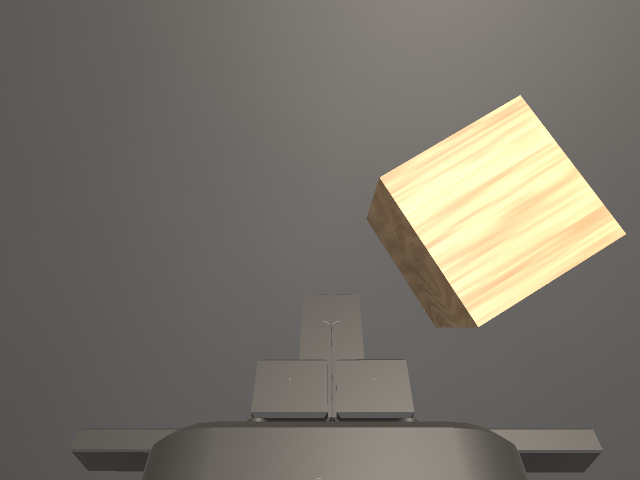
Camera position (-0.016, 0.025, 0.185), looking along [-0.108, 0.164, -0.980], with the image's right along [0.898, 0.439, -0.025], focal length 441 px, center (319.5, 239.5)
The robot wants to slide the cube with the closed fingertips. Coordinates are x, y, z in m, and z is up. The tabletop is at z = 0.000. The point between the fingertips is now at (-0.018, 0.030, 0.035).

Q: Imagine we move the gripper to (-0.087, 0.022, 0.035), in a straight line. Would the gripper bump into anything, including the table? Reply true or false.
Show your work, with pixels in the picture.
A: Path of the gripper's tip: (331, 310) to (143, 242)
Height above the table: 0.035 m to 0.035 m
Nothing is in the way.
Answer: false
